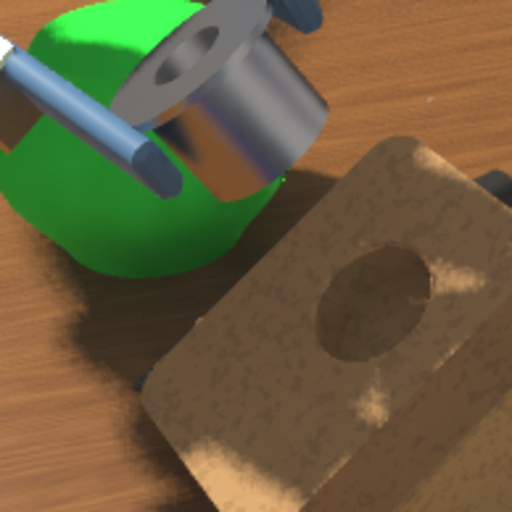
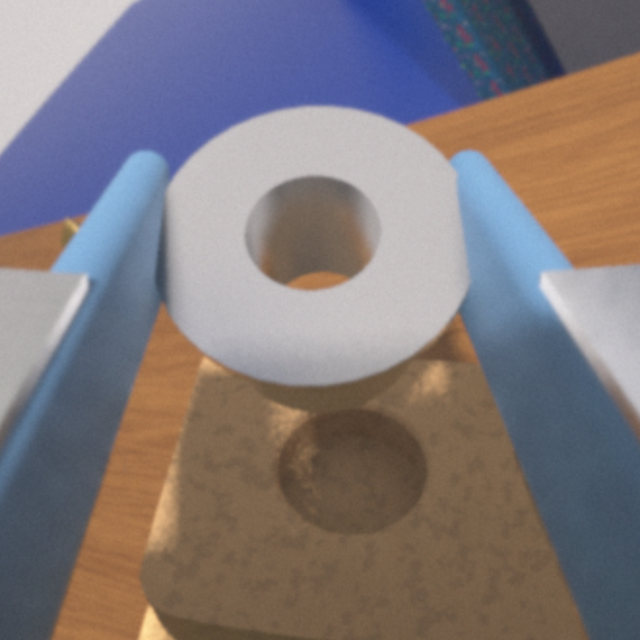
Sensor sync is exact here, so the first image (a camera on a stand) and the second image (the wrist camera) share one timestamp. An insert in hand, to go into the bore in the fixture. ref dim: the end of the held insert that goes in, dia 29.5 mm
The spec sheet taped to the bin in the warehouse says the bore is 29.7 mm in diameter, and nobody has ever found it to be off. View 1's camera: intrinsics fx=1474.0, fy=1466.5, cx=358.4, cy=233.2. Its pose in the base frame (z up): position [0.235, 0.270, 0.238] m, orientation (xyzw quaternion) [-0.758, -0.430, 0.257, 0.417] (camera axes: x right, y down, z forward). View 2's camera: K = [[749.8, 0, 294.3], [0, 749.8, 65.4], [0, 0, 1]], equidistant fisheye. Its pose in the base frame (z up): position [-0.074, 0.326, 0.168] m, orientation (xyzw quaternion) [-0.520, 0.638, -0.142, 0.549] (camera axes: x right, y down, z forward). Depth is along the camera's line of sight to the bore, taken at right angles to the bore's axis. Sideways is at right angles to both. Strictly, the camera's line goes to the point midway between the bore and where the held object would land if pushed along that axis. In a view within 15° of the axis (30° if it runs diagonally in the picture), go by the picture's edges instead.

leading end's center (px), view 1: (269, 148)
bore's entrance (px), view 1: (369, 301)
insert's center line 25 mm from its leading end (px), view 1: (188, 58)
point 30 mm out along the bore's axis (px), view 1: (296, 226)
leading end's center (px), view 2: (322, 320)
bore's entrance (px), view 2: (353, 466)
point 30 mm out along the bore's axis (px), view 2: (363, 382)
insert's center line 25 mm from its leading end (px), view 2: (312, 233)
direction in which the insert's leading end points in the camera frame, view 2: [0.08, 0.70, 0.71]
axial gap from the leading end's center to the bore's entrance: 47.8 mm
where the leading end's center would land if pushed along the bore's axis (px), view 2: (315, 470)
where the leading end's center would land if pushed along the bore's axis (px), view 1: (388, 274)
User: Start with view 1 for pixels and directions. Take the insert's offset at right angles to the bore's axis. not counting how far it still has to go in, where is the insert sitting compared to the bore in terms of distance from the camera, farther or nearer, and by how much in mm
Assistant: farther, 2.1 mm
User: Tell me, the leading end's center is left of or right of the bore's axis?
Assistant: right
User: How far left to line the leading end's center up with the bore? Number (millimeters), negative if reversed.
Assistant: 7.1
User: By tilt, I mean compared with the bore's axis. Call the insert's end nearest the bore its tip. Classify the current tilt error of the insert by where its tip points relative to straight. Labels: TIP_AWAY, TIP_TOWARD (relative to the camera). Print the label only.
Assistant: TIP_TOWARD
